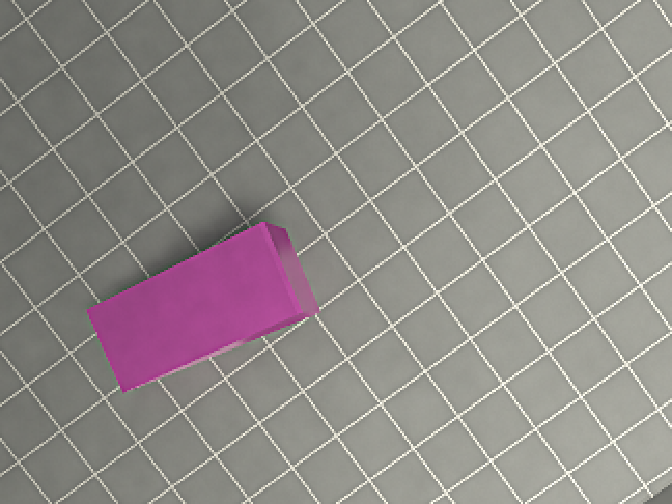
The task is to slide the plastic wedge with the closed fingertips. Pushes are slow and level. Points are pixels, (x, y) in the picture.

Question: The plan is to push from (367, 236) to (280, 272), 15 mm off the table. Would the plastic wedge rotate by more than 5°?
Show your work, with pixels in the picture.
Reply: In the picture, it goes mostly left.
The center of mass is at (222, 300). Projected to the push's height, it's at (216, 300).
The push's line passes through the center of mass.
Pushing left, through the center of mass, slides it with almost no turn.
Answer: No
